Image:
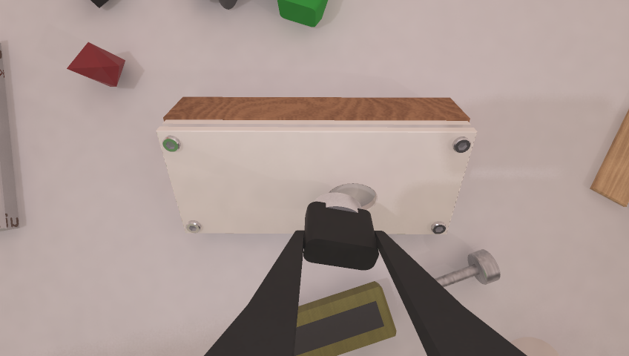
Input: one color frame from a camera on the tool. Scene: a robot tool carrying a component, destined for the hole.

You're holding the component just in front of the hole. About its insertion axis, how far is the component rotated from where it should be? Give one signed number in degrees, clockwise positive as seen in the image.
+12.0°

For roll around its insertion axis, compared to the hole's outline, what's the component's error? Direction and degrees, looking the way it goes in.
Clockwise 12.0°

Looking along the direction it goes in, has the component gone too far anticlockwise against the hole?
No

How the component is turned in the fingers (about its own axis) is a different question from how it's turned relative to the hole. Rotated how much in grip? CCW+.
-12.0°

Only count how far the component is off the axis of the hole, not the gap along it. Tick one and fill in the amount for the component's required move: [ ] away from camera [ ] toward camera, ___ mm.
Away from camera, 2.5 mm

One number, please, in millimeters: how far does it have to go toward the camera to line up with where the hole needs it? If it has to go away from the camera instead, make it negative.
-2.5 mm

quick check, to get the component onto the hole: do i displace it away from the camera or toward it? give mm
away from the camera, 2.5 mm

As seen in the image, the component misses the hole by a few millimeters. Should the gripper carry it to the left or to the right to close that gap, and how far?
To the right, 6.9 mm
